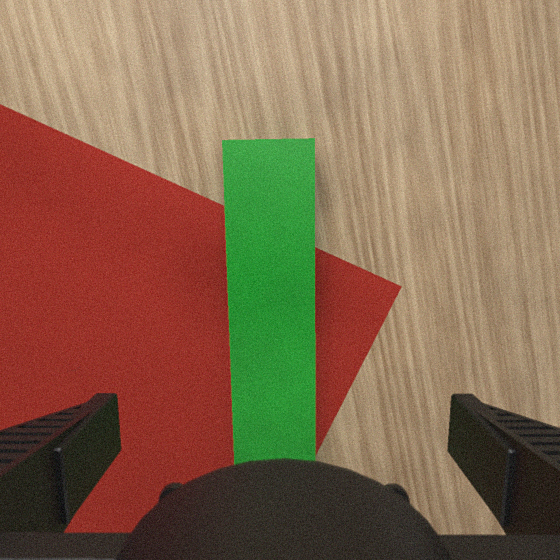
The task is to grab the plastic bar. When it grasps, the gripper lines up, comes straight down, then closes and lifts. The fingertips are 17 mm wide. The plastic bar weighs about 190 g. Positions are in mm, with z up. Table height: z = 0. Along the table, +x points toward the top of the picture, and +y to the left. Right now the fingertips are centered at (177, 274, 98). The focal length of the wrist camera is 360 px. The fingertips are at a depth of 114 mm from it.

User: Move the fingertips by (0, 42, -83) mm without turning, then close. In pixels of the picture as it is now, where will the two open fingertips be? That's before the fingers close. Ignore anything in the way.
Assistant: (111, 339) and (301, 339)

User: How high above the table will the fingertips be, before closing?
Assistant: 14 mm

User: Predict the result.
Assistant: A finger hits the plastic bar on the way in.

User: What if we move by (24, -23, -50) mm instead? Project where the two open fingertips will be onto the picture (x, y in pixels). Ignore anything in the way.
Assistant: (219, 311) and (454, 310)

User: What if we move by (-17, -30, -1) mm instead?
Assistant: (215, 469) and (536, 470)

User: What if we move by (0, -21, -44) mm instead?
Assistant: (212, 368) and (449, 368)

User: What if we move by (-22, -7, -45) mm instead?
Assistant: (183, 414) and (415, 414)

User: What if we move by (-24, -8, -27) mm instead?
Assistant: (174, 440) and (433, 441)
